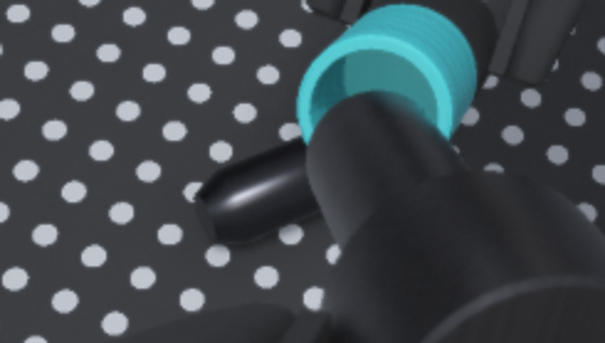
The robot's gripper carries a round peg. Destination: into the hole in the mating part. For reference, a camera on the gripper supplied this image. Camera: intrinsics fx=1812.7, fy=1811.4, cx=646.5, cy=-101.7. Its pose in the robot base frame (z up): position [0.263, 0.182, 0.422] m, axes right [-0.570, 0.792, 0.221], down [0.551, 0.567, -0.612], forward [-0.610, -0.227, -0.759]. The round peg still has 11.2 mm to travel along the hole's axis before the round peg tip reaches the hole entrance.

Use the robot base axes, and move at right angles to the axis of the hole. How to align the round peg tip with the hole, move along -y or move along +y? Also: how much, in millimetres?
2.7 mm -y
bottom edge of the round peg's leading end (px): [375, 222]
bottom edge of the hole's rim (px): [374, 175]

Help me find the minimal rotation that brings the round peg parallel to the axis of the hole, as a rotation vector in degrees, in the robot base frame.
[10, 11, -15]
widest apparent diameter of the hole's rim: 131 px
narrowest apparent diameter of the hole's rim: 125 px
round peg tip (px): [374, 156]
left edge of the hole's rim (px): [309, 111]

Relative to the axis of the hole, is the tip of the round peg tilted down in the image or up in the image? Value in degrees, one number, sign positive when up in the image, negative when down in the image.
0
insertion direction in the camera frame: [0.06, -0.13, 0.99]
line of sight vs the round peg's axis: 18°

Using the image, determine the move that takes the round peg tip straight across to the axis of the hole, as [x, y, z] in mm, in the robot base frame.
[0.6, -2.7, 0.4]
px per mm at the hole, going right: 9.7
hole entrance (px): [373, 112]
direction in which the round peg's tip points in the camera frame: [-0.30, -0.13, 0.94]

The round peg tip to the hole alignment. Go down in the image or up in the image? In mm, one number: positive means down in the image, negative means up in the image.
-1.5
